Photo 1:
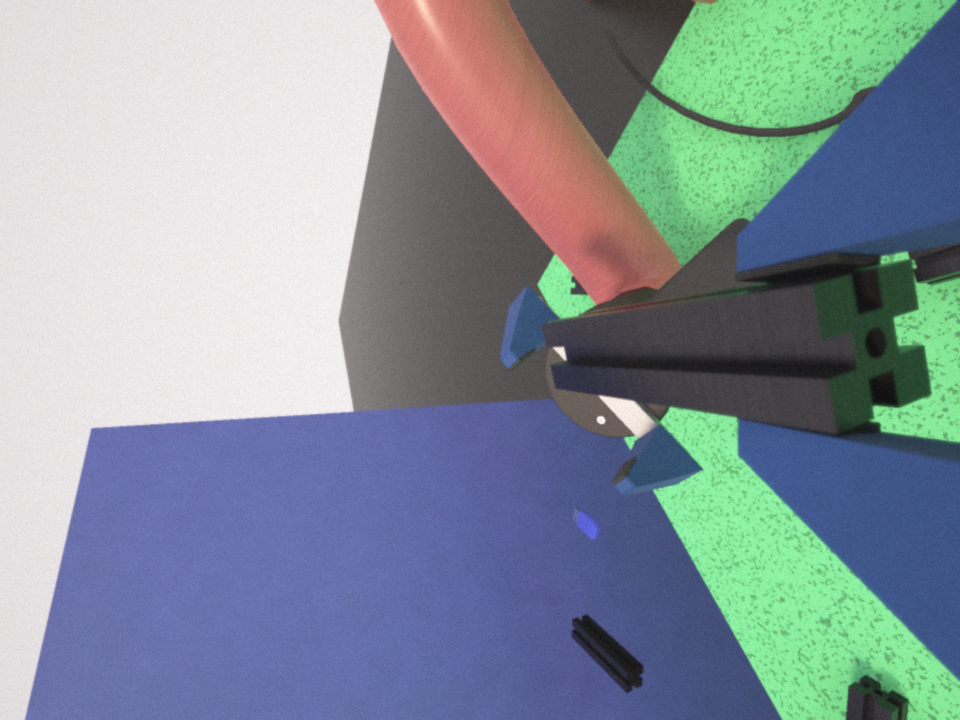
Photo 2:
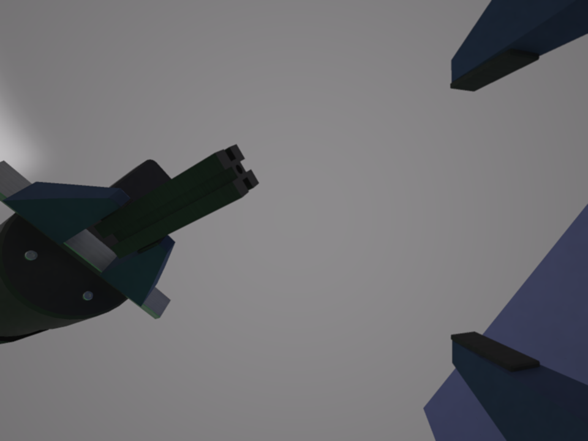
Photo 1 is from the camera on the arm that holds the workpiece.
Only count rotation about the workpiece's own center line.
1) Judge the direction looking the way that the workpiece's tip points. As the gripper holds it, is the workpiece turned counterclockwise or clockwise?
counterclockwise

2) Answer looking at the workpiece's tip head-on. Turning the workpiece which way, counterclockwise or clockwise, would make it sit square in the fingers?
counterclockwise

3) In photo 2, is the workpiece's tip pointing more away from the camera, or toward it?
toward

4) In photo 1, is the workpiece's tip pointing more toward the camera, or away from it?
away
